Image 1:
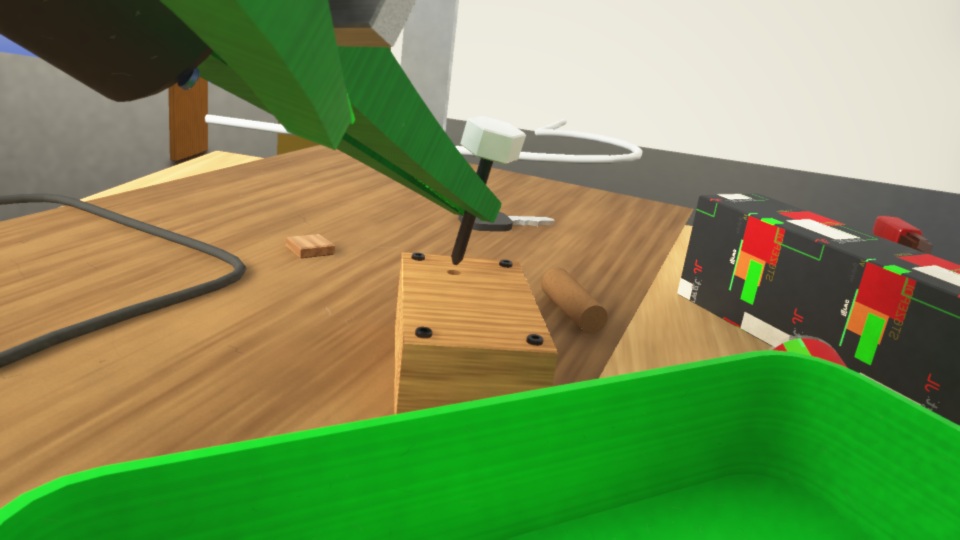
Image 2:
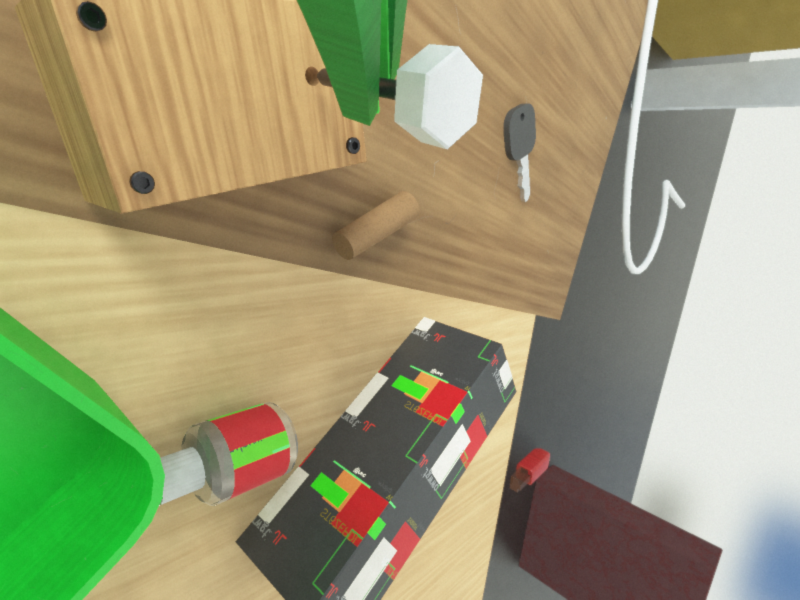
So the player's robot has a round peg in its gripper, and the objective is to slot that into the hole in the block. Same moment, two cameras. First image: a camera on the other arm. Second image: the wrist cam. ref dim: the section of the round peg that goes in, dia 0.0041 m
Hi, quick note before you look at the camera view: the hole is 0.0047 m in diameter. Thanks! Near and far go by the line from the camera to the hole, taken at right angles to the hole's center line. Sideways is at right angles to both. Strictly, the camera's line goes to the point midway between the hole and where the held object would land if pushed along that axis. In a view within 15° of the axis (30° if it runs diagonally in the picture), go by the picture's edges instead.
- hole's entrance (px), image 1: (453, 272)
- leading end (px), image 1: (455, 264)
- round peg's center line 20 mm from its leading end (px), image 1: (472, 208)
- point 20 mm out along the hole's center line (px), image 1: (460, 214)
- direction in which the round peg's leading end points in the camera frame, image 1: [-0.28, 0.87, 0.40]
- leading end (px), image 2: (319, 76)
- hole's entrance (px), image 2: (312, 76)
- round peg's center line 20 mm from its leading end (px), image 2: (367, 84)
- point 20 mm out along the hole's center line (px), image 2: (363, 69)
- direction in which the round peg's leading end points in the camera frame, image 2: [-0.66, -0.41, 0.62]
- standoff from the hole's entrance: 3.0 mm
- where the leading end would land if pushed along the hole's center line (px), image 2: (312, 76)
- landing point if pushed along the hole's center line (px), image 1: (454, 272)
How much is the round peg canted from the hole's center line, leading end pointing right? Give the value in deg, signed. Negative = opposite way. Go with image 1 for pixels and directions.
-10
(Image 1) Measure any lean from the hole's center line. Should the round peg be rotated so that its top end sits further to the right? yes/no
no
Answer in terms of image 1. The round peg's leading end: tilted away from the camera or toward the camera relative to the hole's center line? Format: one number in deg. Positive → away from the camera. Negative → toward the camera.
4
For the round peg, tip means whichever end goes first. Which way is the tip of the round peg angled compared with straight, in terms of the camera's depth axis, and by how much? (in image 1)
Away from the camera, 4°
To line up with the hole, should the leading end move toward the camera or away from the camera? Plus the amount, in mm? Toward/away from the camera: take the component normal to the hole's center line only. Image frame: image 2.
toward, 0.1 mm
